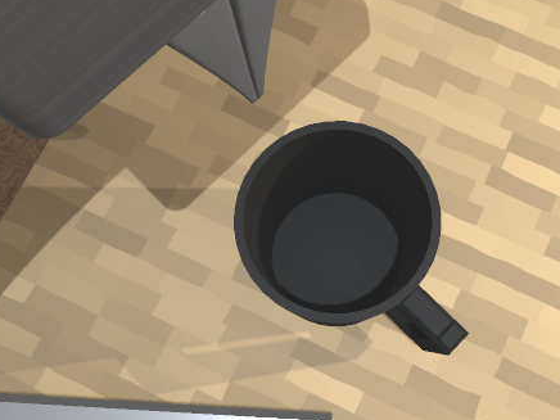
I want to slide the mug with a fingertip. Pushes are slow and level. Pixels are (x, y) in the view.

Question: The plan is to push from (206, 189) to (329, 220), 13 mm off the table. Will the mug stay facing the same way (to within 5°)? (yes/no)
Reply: no
